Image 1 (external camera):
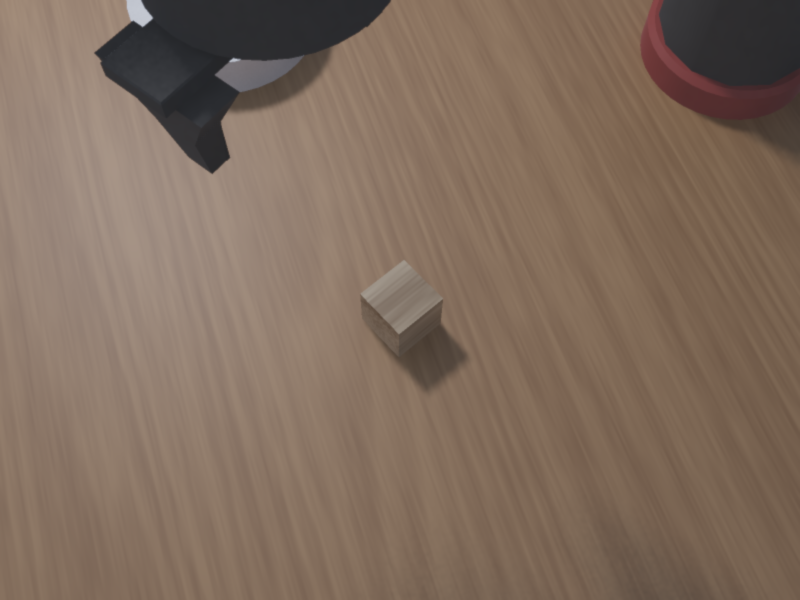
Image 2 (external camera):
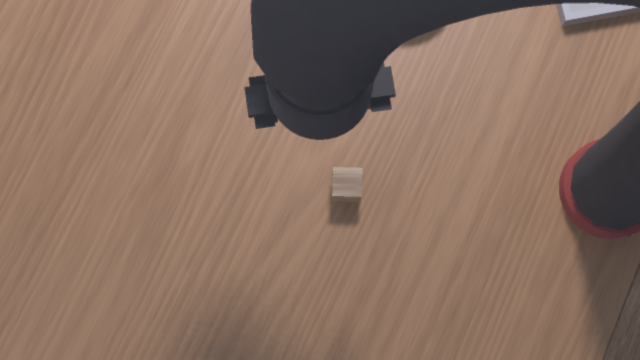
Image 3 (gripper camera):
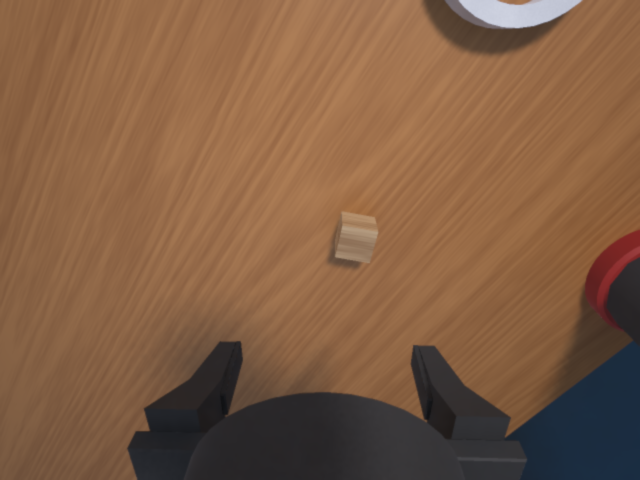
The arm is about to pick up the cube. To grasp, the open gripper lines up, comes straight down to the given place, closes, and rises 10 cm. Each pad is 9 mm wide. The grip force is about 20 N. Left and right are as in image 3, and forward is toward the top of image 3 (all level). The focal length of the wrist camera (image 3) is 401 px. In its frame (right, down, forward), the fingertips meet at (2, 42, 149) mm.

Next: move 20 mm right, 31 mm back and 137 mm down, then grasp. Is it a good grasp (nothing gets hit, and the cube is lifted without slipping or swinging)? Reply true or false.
false

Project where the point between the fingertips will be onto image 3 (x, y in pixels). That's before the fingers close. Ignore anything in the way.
(355, 251)
